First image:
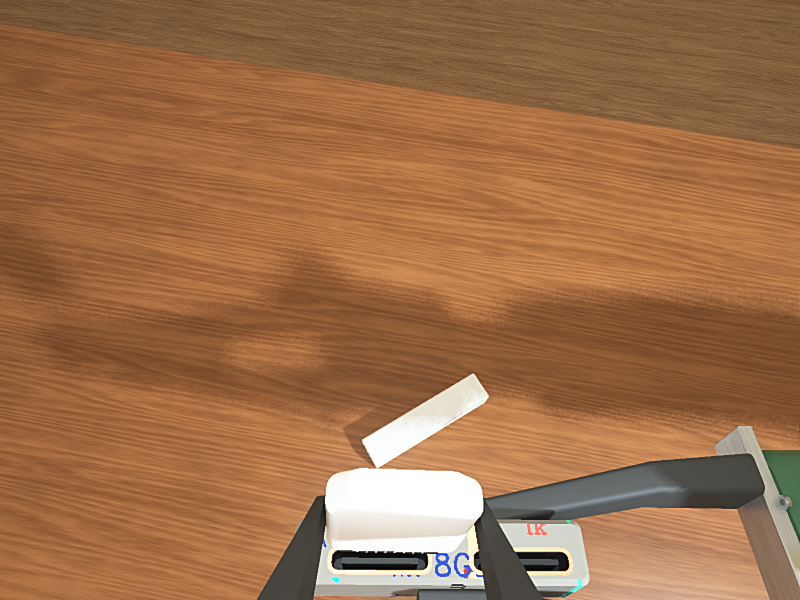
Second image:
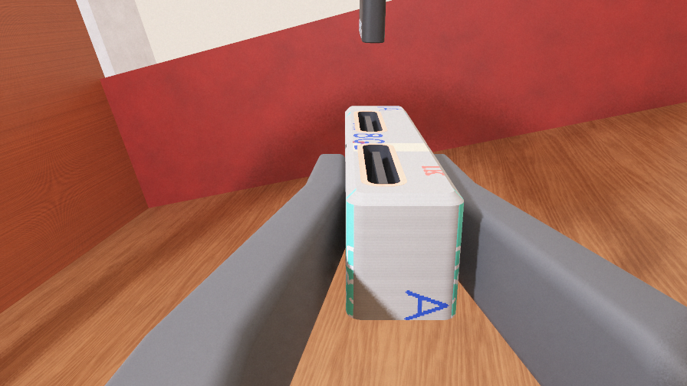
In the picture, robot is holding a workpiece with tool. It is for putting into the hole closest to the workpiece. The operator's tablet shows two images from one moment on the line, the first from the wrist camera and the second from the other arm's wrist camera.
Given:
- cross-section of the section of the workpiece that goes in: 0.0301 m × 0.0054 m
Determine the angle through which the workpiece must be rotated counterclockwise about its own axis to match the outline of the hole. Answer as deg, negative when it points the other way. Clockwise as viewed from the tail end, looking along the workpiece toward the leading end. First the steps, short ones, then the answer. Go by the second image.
Across its leading end, its midline runs from x=360, y=36 to x=381, y=36
Matched to the hole, that would run from x=360, y=36 to x=381, y=36
So it's rolled about 0°
Answer: 0
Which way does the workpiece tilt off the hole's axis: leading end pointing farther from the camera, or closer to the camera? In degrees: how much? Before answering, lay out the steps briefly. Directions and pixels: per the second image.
If it were straight, the workpiece would be seen about 88° from end-on
It's seen about 84° from end-on
Its tail end leans 88 - 84 = 4° closer to the camera, so its leading end points farther from the camera
Answer: Farther, 4°
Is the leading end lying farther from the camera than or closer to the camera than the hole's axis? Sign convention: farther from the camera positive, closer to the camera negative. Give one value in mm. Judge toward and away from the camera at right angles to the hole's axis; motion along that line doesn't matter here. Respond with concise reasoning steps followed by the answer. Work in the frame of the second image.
Leading end at x=370, y=36, hole at x=369, y=120
Gap along the axis ≈ 22.6 mm
Pushed straight in, it lands at x=369, y=122
Its miss has a component of 1.8 px closer to the camera
Scale that way ≈ 0.67 px/mm
Offset = 1.8 / 0.67 = 2.7 mm
Answer: -2.7
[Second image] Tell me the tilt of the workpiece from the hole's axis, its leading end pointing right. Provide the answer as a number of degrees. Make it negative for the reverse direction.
-1
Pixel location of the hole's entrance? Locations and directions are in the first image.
x=379, y=560
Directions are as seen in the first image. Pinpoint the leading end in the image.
x=389, y=542
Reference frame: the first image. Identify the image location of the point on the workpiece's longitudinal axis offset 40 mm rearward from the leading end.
x=404, y=497
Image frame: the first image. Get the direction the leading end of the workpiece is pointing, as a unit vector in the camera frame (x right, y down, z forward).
[-0.10, 0.61, 0.79]
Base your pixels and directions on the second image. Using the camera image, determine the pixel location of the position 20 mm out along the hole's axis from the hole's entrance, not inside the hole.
x=370, y=46
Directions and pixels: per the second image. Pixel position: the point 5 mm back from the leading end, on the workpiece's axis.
x=371, y=16
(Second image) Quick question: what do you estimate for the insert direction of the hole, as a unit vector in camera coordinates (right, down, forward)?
[0.00, 0.95, 0.31]
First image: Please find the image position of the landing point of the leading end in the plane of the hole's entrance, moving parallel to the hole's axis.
x=388, y=560
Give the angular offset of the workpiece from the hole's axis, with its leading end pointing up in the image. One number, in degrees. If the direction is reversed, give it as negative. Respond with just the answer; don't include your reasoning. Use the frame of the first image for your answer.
-1
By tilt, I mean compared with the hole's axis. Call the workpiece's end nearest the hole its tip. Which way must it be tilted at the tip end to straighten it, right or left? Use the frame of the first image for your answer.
right
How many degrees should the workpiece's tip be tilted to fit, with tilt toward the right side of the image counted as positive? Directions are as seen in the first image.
4°
